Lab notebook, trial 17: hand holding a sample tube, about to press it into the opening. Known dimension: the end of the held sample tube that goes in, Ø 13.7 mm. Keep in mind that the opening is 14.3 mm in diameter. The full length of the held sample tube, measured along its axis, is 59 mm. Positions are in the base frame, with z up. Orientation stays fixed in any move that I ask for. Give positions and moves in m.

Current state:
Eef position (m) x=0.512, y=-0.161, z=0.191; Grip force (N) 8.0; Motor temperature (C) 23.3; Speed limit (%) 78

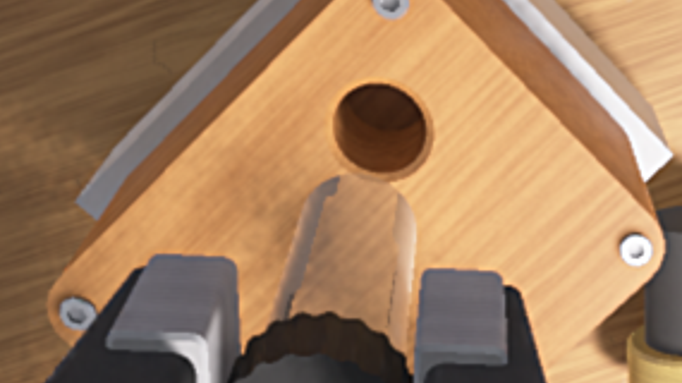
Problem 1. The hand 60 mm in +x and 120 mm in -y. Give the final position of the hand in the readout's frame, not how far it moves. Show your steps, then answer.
Now at x=0.512, y=-0.161, z=0.191
Move by x=0.060, y=-0.120, z=0.000
x: 0.512 + 0.060 = 0.572
y: -0.161 - 0.120 = -0.281
z: 0.191 + 0.000 = 0.191
So: x=0.572, y=-0.281, z=0.191
